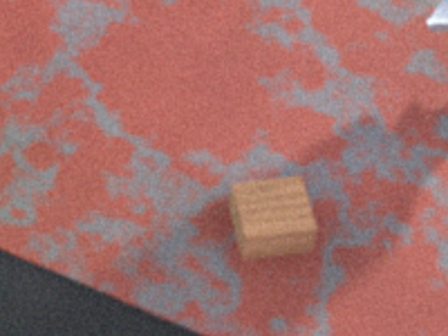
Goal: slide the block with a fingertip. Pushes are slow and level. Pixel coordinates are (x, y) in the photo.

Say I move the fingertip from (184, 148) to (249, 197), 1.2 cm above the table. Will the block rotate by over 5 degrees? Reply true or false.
true
